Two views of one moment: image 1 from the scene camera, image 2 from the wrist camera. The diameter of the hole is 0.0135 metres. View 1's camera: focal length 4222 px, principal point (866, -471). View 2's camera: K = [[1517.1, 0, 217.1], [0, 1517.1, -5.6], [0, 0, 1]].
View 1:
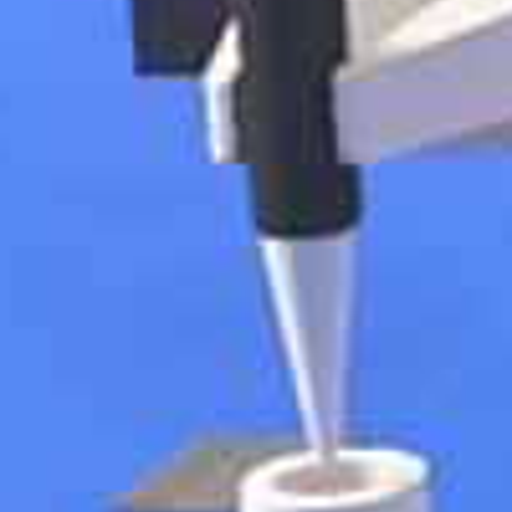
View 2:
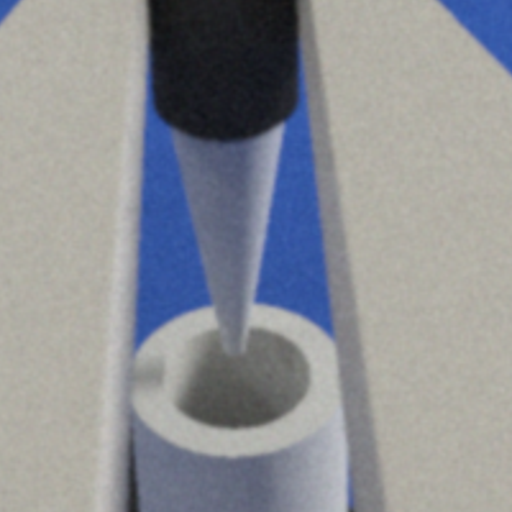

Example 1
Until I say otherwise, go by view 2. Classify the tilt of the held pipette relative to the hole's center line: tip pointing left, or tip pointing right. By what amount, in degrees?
1 degree left
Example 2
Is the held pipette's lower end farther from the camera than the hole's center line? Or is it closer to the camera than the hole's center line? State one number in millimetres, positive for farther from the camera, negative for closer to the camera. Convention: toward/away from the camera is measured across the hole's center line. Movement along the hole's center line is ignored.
1.7
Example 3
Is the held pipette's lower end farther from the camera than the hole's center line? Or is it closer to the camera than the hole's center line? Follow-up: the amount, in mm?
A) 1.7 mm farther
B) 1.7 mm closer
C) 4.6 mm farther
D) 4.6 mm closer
A
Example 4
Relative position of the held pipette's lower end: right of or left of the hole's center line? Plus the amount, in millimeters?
0.1 mm left
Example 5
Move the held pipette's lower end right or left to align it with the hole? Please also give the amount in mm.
0.1 mm right
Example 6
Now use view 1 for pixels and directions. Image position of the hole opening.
(333, 477)
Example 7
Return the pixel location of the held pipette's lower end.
(327, 467)
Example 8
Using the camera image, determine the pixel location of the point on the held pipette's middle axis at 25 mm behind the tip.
(309, 240)
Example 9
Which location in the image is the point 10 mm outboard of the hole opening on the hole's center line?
(326, 387)
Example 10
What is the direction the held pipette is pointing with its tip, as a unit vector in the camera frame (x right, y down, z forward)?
[0.07, 0.99, 0.08]
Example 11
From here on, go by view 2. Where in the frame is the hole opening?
(237, 375)
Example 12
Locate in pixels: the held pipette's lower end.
(234, 348)
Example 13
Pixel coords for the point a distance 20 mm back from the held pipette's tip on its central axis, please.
(228, 168)
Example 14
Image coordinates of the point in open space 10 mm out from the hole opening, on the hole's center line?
(233, 289)
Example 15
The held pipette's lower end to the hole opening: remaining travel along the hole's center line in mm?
1.7 mm
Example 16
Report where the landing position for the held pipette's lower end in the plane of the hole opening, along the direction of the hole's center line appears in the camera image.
(235, 362)
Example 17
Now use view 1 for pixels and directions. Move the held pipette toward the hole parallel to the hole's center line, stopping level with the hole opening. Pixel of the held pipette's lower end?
(328, 482)
